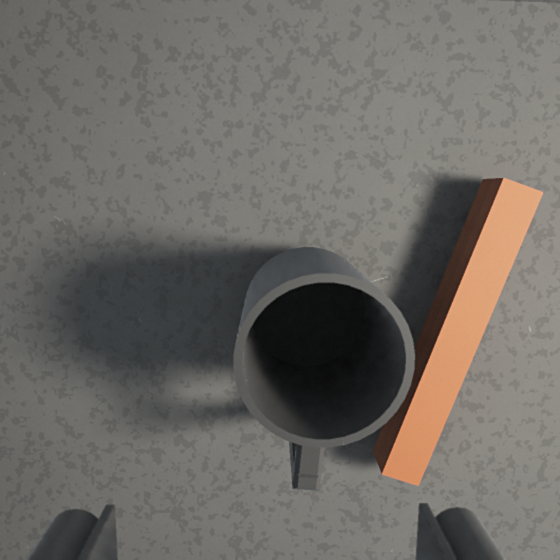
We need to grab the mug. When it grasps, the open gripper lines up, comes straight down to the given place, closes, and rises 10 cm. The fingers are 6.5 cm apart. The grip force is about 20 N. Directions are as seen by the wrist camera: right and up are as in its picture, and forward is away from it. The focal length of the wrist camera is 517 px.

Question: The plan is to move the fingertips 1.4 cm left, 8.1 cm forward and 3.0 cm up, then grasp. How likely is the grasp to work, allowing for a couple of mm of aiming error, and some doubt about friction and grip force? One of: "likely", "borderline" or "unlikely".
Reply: unlikely
